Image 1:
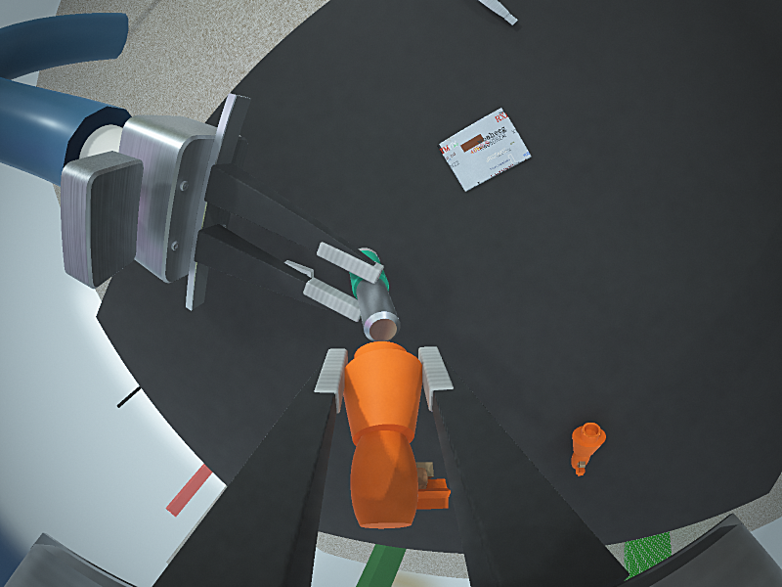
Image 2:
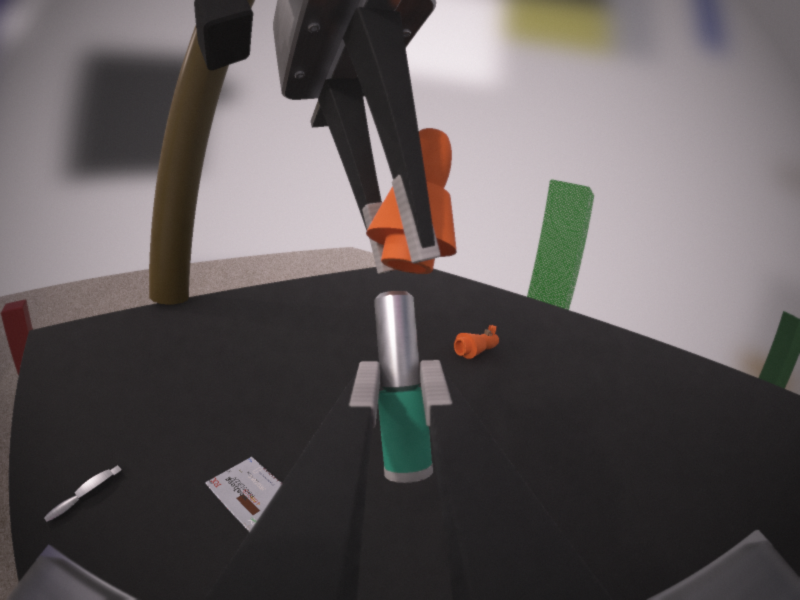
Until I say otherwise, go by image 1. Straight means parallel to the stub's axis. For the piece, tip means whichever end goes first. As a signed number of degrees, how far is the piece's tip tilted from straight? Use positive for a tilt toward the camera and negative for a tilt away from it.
+12°
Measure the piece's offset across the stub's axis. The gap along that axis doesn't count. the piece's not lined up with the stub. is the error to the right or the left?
to the left
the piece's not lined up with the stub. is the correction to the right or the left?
to the right
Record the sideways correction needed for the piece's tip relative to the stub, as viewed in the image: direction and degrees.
Left, 11°
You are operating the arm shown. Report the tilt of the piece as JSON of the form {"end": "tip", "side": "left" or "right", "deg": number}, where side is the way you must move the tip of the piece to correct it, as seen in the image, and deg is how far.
{"end": "tip", "side": "left", "deg": 11}
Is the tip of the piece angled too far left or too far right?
Too far right
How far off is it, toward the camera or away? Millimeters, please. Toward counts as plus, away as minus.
-5.0 mm
